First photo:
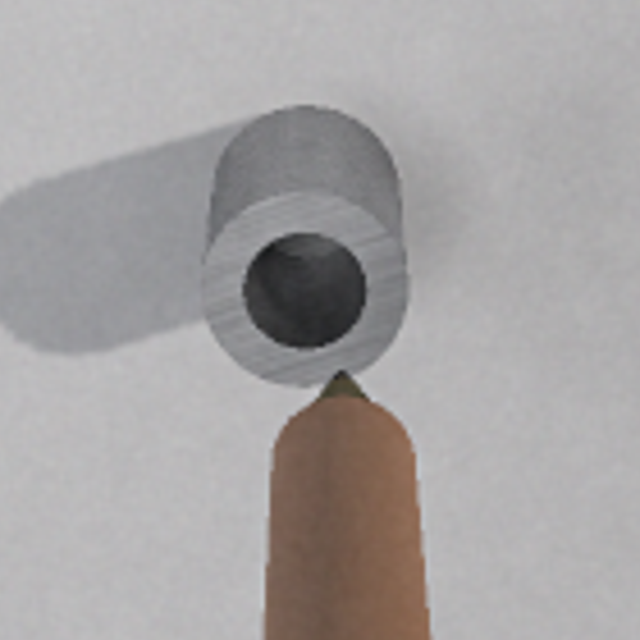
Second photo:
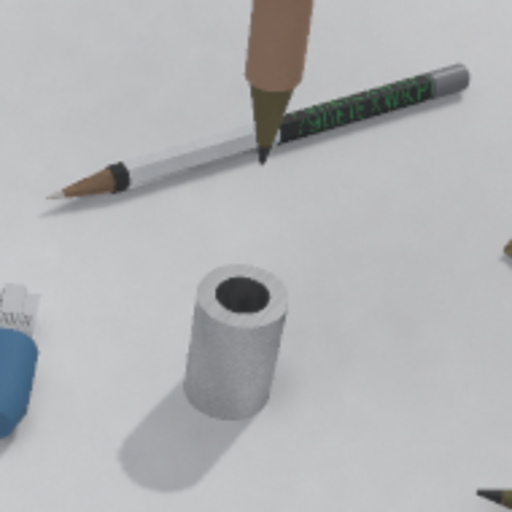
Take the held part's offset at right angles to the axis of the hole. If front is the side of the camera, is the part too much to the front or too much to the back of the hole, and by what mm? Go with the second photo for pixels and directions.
Too much to the back, 4.7 mm.
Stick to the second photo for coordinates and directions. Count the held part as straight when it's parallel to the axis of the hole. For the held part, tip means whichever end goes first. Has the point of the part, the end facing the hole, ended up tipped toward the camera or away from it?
Toward the camera
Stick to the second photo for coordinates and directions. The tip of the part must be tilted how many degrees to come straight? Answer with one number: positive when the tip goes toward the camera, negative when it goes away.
-1.6°
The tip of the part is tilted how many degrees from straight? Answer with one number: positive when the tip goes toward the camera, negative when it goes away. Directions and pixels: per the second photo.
+1.6°
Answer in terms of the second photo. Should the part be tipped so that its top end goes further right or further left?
right
